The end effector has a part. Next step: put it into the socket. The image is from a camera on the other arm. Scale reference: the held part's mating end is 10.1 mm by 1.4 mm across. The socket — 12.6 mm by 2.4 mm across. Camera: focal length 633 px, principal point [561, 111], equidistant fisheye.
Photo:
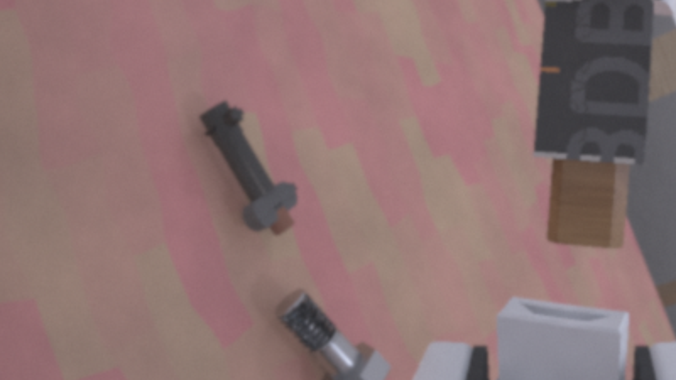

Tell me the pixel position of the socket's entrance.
[563, 312]
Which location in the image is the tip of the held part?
[583, 245]
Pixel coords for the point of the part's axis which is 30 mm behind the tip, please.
[600, 15]
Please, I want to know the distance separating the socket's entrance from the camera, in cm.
8.6 cm
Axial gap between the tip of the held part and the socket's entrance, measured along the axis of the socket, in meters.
0.010 m
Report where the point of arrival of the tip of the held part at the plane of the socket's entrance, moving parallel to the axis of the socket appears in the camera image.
[582, 312]
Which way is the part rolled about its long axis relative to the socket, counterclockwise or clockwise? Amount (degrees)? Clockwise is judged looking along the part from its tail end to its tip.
Counterclockwise, 7°
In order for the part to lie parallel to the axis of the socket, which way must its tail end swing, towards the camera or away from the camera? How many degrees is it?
Towards, 14°
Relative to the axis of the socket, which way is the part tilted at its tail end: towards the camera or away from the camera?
Away
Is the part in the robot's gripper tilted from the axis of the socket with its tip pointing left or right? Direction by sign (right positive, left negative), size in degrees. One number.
-3
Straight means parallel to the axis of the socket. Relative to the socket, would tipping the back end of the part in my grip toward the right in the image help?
No
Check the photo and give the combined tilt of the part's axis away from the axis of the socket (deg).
14°
